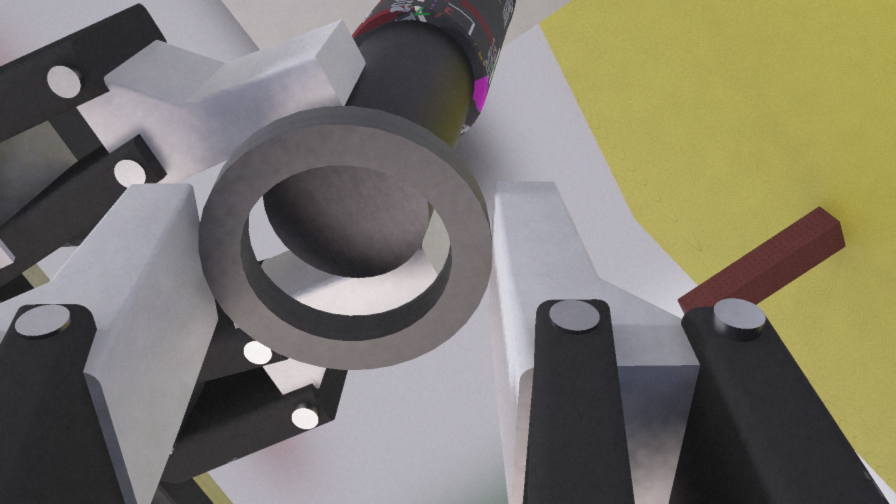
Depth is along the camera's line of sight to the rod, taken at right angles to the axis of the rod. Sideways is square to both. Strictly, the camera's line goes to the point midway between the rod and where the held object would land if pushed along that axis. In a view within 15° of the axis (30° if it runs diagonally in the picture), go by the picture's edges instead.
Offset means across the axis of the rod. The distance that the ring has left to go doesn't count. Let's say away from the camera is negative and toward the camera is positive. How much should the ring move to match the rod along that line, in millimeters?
-1.6 mm
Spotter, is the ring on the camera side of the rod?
Yes
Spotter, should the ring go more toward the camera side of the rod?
No
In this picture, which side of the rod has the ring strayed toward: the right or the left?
It has strayed toward the right.
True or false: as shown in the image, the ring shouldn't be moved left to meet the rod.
False
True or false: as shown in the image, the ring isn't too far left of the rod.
True
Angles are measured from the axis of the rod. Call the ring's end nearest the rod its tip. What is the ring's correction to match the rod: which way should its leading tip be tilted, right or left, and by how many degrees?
Right, 9 degrees
